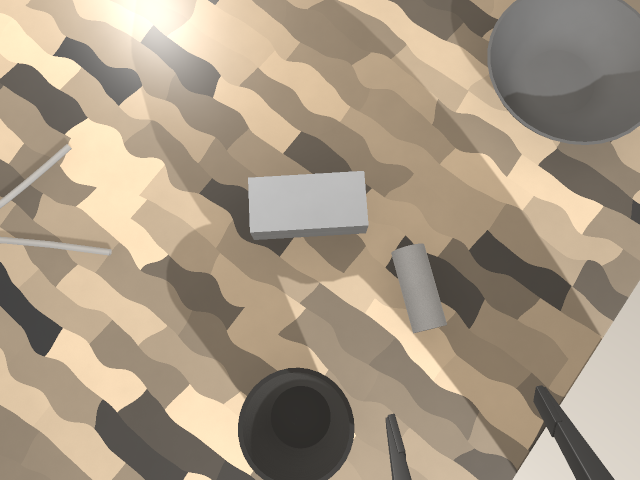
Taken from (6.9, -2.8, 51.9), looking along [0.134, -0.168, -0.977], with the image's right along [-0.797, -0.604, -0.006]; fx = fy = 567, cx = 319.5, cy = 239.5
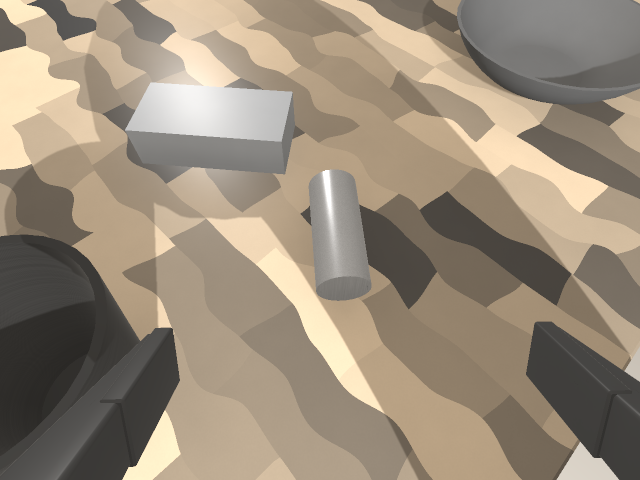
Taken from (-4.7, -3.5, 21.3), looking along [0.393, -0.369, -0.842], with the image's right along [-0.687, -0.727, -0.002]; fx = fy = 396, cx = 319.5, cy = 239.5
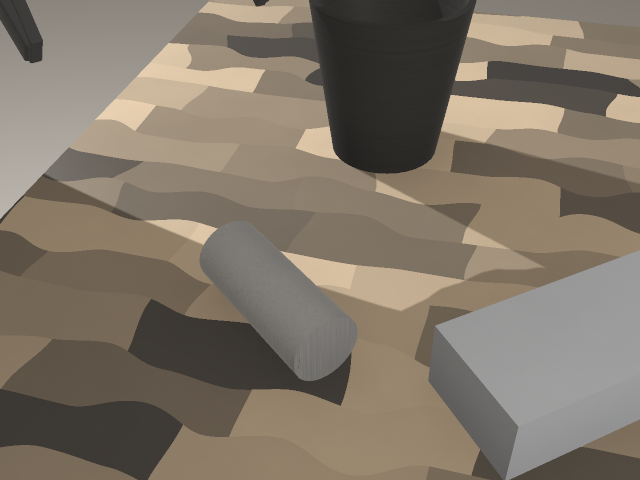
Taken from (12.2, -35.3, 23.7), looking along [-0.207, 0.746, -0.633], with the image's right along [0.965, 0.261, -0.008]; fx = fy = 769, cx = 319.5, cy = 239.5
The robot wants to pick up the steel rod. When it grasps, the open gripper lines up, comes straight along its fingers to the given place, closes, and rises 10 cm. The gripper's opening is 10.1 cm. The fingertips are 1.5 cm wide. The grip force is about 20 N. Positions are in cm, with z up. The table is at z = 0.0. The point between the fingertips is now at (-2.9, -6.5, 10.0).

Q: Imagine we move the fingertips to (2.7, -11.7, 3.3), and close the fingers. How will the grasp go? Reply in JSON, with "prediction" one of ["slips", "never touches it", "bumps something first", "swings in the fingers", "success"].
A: {"prediction": "slips"}
